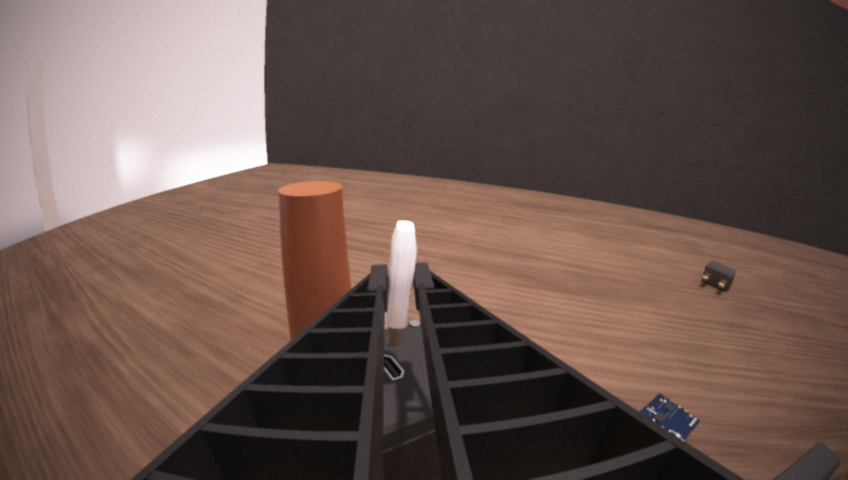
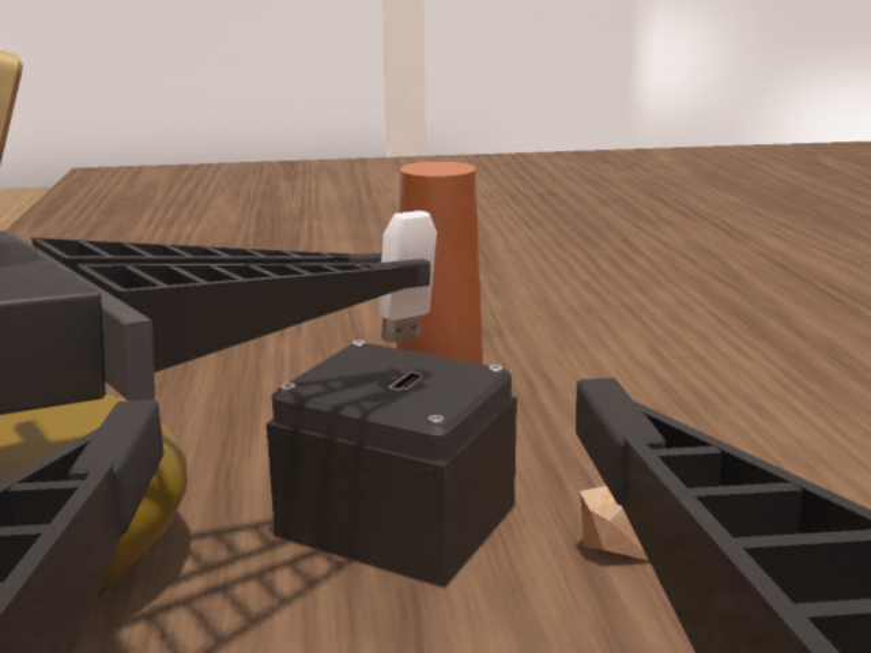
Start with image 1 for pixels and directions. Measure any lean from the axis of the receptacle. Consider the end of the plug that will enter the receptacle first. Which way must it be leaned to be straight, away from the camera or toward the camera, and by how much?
Away from the camera, 3°

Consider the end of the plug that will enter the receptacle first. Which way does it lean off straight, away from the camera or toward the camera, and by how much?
Toward the camera, 3°

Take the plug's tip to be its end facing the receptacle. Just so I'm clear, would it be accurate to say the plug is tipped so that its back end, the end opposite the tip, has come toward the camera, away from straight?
No

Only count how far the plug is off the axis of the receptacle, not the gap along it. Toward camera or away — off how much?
3 mm toward the camera.

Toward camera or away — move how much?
3 mm away from the camera.

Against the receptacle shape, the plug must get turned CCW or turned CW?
CCW

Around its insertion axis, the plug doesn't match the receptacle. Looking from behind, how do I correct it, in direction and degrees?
Counter-clockwise by 27°

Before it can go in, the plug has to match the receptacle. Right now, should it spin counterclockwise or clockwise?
counterclockwise

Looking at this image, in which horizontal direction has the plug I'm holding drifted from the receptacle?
To the right.

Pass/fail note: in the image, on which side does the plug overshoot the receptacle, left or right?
Right

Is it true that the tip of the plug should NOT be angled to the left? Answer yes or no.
yes
